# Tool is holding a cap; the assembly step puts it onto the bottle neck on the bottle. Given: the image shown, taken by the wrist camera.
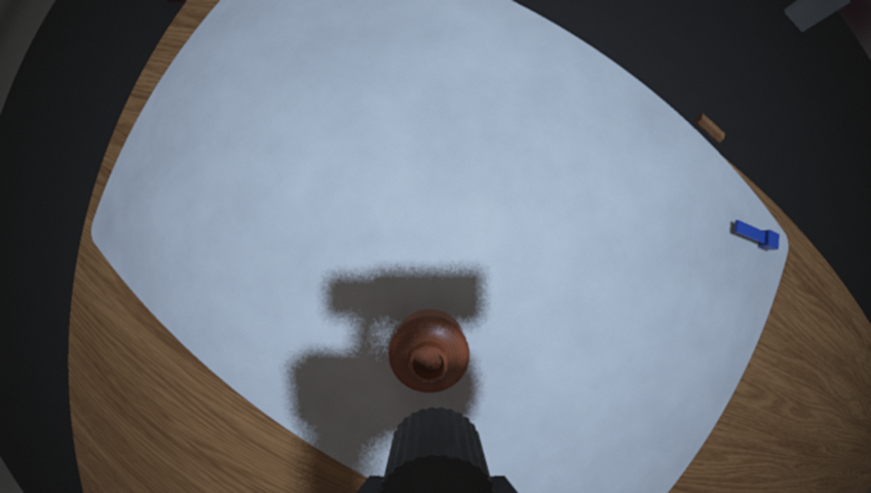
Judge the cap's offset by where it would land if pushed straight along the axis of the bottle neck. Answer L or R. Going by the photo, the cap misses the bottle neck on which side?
R
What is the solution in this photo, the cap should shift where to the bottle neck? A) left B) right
A
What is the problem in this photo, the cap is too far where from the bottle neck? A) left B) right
B
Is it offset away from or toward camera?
Away
